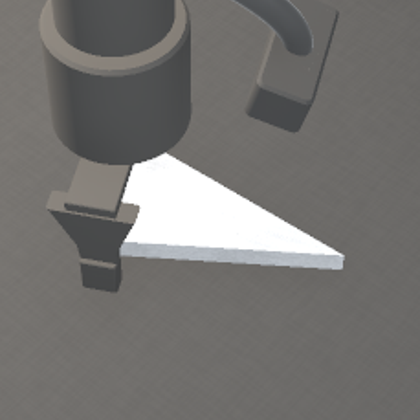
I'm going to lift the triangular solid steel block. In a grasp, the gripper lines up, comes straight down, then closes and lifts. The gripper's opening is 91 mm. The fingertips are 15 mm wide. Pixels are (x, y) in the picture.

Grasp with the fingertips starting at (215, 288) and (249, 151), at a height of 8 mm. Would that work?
Yes.
